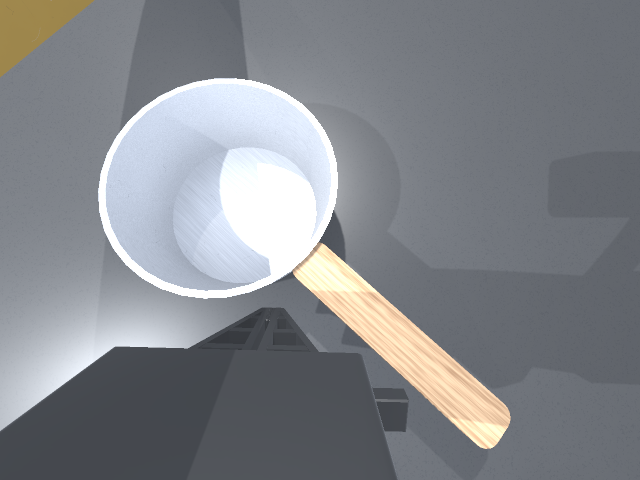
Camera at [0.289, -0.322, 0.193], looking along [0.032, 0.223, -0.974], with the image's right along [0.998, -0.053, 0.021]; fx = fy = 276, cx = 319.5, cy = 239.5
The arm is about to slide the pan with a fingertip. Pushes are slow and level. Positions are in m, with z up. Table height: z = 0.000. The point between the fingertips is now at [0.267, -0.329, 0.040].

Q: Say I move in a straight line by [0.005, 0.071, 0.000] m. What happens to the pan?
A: It slides, and turns counterclockwise by about 20° (seen from above).
